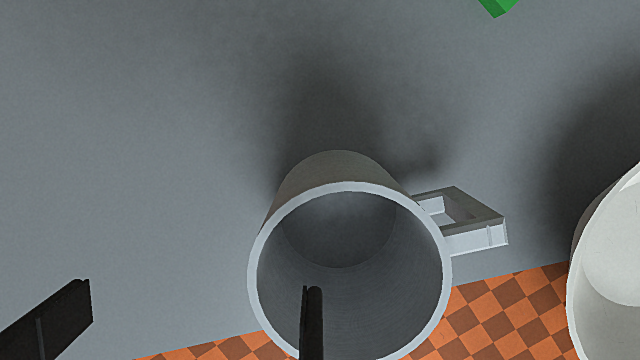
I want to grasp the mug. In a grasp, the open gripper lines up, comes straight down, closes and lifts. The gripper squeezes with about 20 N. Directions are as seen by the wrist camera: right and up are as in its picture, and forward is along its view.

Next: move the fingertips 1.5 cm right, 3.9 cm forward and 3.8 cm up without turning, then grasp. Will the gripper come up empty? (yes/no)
yes

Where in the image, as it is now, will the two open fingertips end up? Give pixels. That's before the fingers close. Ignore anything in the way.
[182, 179] and [341, 184]

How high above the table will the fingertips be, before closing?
6.6 cm

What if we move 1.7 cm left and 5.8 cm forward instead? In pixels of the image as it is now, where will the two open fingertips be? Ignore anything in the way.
[130, 261] and [273, 265]

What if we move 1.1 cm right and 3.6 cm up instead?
[126, 187] and [336, 194]

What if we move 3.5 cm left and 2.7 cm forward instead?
[44, 278] and [216, 283]

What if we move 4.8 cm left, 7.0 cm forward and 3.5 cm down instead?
[80, 325] and [214, 329]
